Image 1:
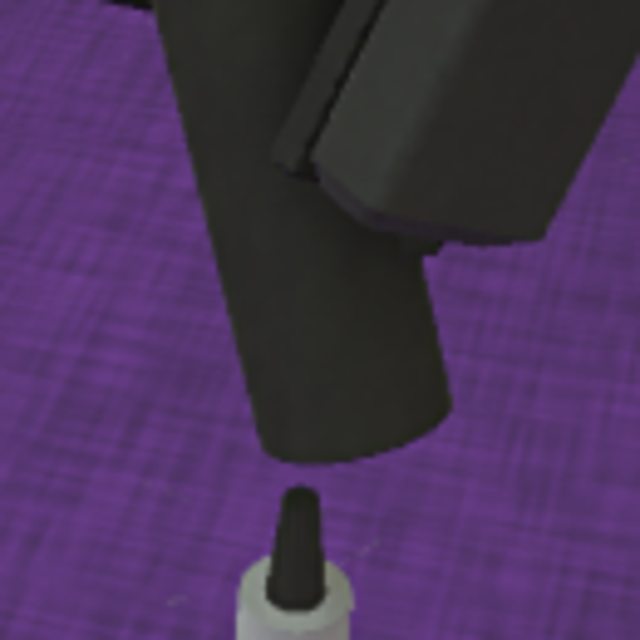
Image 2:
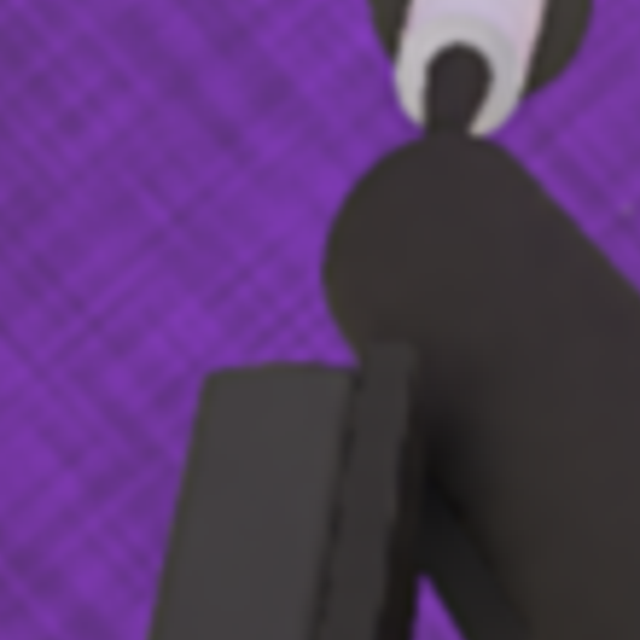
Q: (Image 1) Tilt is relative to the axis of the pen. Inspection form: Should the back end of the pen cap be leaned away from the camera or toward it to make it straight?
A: The back end should be leaned 20° toward the camera.

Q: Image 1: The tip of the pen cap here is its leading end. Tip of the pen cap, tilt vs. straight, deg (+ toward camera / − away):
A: 20°

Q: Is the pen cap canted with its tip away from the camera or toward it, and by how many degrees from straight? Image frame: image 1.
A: Tip toward the camera, 20°

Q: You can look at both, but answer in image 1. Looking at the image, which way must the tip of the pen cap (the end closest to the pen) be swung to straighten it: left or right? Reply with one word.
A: left

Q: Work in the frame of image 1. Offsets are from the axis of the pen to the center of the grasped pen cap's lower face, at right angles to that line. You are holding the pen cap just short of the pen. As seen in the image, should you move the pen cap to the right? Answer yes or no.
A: No

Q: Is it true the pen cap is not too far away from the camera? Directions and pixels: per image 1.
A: No

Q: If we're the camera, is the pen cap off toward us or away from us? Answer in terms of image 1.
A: away from us
